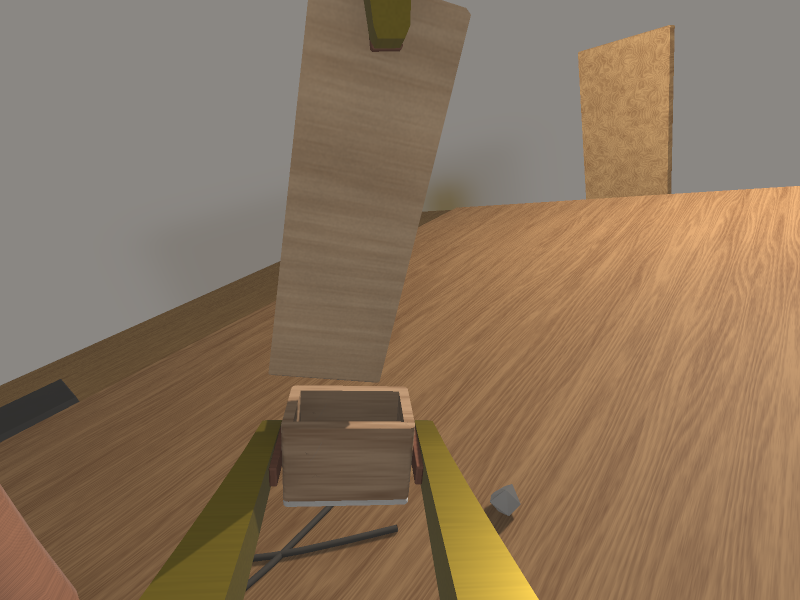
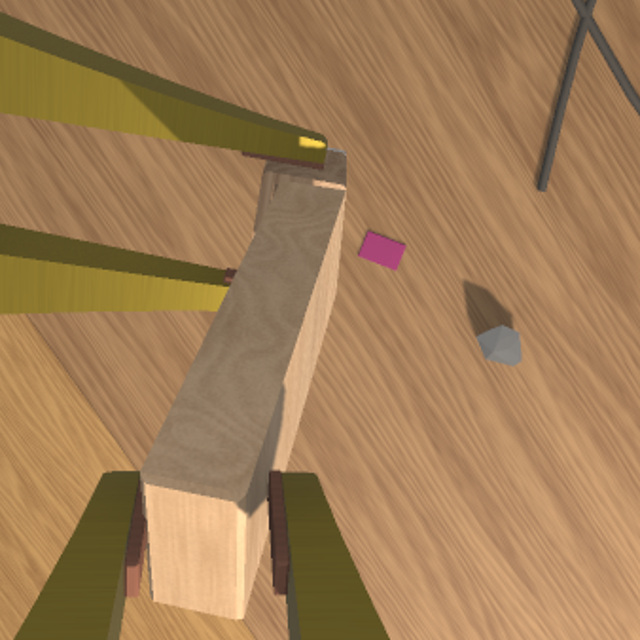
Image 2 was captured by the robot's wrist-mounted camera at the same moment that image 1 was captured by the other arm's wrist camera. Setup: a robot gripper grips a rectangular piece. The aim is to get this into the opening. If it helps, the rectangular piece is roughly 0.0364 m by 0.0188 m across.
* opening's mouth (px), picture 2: (293,242)
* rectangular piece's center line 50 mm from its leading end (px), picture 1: (348,228)
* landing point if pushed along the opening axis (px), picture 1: (324,398)
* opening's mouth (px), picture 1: (349,405)
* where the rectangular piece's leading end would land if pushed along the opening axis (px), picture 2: (312,218)

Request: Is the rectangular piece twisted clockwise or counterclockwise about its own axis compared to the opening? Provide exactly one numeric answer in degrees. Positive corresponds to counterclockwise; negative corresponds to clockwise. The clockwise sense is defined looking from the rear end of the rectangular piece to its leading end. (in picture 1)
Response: 5

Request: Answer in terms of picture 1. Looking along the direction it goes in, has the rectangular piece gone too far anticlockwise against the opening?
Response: Yes
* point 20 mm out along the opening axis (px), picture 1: (351,354)
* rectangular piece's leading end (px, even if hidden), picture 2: (310,237)
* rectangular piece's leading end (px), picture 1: (324,364)
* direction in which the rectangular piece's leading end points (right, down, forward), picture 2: [0.19, -0.53, 0.83]

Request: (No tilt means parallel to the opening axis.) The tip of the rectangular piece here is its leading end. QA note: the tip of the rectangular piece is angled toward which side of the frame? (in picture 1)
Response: Left

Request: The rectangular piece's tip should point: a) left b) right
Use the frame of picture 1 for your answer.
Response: b

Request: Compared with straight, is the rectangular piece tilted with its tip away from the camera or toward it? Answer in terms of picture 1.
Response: It's tilted with its tip away from the camera.

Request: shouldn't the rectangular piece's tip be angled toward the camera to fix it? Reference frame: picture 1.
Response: yes
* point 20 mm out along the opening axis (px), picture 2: (289,271)

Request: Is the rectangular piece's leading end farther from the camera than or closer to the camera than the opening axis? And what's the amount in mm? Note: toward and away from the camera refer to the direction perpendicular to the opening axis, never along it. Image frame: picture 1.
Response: farther, 4.7 mm

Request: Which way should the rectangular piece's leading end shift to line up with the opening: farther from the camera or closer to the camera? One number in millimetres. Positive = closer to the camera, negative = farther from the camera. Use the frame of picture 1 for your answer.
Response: 4.7

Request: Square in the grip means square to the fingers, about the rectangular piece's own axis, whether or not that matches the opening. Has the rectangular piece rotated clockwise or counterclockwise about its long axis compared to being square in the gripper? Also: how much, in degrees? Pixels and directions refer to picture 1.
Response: counterclockwise, 2 degrees

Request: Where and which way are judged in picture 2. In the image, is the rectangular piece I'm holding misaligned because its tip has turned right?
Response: Yes

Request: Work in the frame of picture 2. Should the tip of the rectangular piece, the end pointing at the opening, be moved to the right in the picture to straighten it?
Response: No
